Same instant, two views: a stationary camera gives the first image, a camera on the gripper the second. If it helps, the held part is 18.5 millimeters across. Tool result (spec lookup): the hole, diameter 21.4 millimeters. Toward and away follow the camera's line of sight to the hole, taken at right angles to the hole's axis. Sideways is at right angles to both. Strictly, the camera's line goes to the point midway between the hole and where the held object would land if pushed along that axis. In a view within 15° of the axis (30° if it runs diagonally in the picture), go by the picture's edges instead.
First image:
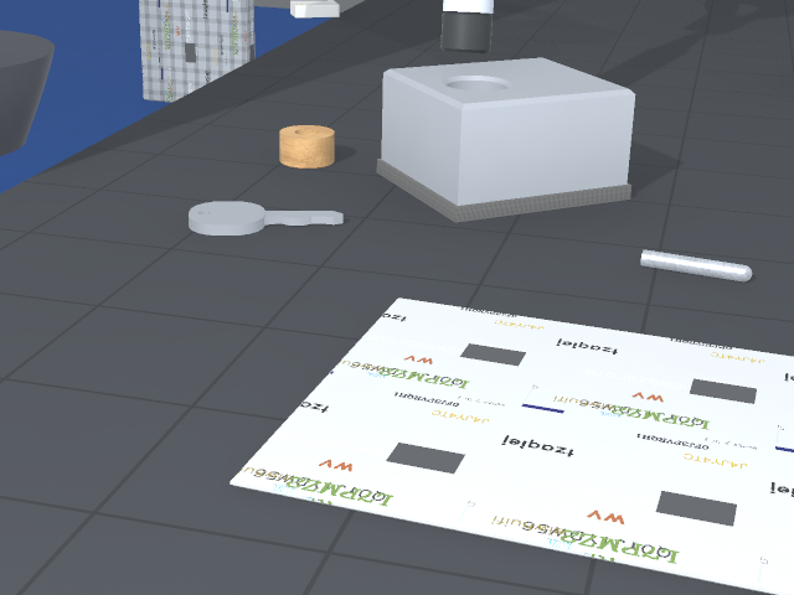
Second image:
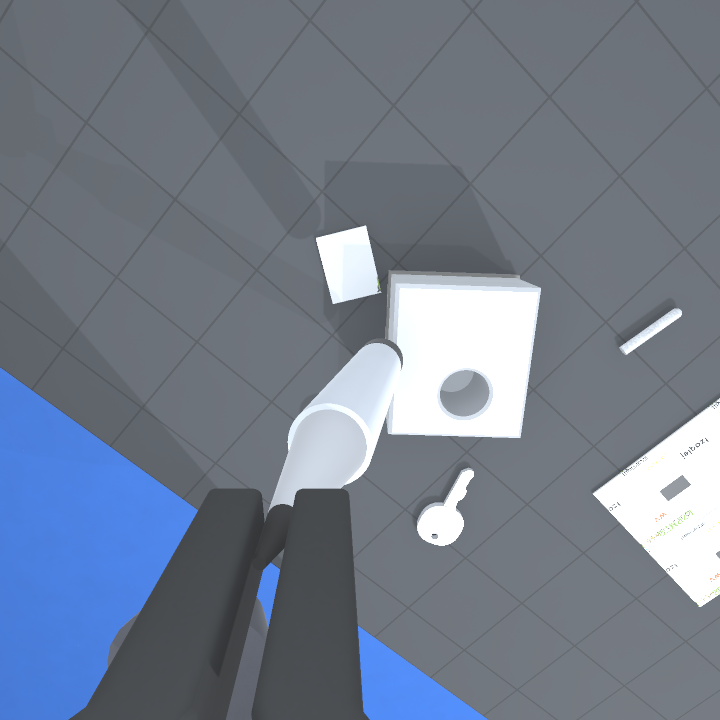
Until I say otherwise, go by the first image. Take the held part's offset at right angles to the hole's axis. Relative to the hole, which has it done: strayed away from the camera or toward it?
away
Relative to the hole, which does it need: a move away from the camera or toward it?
toward
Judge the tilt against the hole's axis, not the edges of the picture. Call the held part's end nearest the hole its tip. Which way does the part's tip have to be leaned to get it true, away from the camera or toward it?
Away
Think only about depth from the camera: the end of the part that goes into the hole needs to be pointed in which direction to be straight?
Away from the camera
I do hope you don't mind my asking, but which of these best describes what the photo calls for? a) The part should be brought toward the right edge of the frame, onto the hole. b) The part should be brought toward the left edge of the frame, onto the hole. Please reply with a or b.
a
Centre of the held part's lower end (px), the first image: (465, 51)
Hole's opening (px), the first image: (477, 83)
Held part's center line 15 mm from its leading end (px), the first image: (467, 10)
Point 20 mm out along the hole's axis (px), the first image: (480, 24)
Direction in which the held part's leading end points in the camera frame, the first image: [-0.05, 0.98, 0.20]
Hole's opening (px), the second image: (465, 394)
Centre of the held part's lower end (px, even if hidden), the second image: (381, 359)
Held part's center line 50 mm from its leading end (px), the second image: (363, 388)
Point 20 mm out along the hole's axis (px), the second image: (475, 412)
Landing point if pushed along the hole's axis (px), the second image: (380, 358)
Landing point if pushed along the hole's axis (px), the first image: (465, 59)
